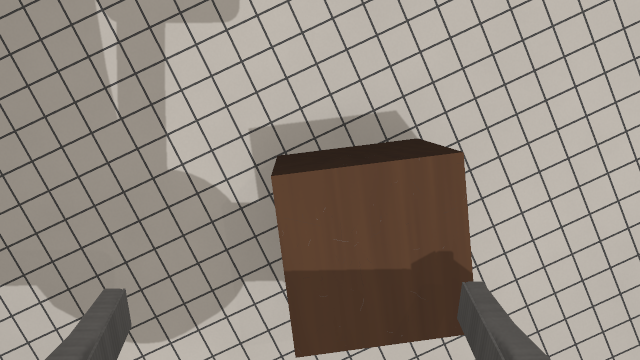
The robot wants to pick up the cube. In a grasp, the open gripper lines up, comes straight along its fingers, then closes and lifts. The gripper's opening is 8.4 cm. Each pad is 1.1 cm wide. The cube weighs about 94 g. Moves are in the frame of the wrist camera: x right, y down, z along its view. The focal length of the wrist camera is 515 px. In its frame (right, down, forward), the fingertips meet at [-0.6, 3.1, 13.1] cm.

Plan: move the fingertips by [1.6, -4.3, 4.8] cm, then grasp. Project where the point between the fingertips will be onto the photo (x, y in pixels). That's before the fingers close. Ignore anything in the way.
[350, 147]

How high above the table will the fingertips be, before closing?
1.6 cm

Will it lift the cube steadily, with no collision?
Yes

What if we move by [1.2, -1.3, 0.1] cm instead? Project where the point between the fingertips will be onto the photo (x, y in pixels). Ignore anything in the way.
[344, 250]

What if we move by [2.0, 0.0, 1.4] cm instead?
[371, 291]

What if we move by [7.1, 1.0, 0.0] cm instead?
[576, 341]
